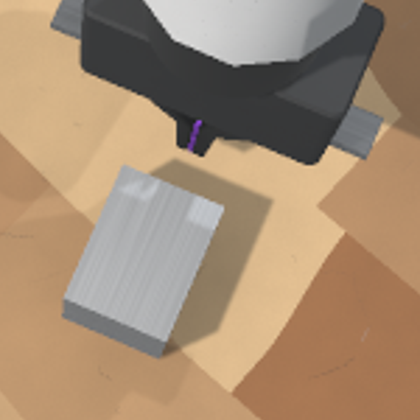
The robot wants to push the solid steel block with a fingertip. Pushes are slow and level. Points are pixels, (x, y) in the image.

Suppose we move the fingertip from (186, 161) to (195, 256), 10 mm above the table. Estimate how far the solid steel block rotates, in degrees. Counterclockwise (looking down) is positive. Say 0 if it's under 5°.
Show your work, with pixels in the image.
In the image, it goes mostly down.
The center of mass is at (141, 263). Projected to the push's height, it's at (140, 268).
The push's line passes right of the center of mass.
Pushing down, right of the center of mass, turns it clockwise.
Answer: -18
